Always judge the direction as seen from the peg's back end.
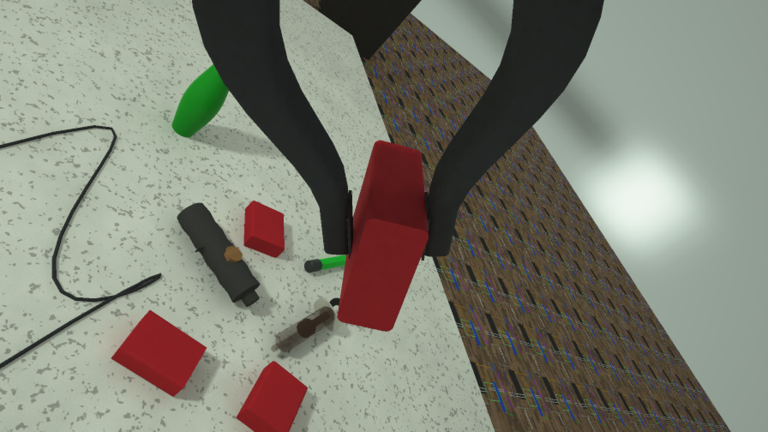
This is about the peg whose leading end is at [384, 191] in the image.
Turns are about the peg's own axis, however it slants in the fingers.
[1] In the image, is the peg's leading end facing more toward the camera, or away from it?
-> Away
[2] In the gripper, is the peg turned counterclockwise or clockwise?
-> Clockwise
